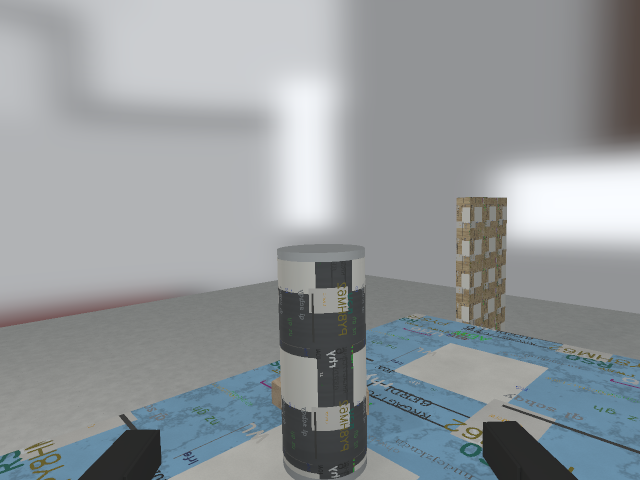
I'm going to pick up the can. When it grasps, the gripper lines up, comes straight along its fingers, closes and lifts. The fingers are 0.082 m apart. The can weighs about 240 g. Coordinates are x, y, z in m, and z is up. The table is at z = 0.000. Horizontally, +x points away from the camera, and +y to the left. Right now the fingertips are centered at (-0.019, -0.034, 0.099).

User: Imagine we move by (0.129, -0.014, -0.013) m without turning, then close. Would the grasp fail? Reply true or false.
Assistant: true
